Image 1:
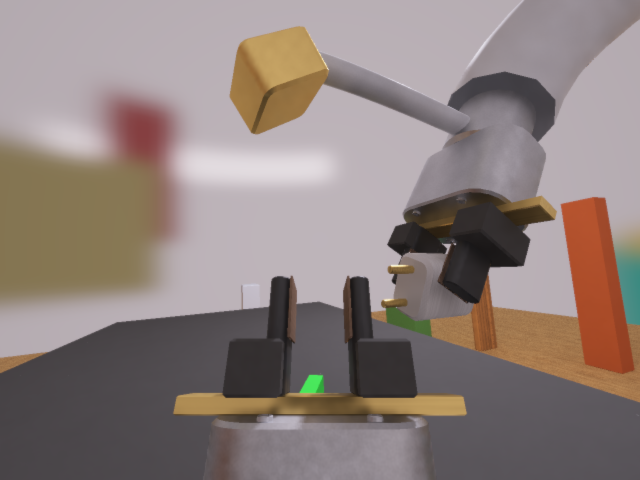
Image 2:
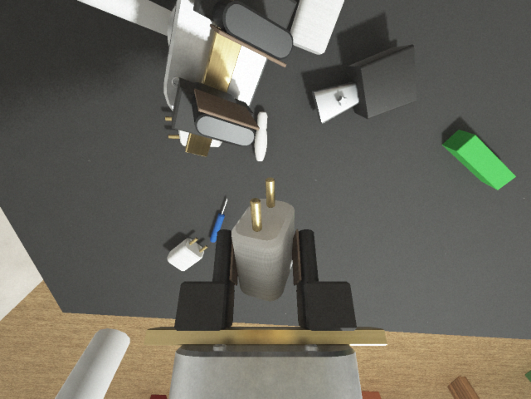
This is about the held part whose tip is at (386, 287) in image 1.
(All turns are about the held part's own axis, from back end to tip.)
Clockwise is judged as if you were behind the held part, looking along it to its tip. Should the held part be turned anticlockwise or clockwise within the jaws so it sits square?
Clockwise
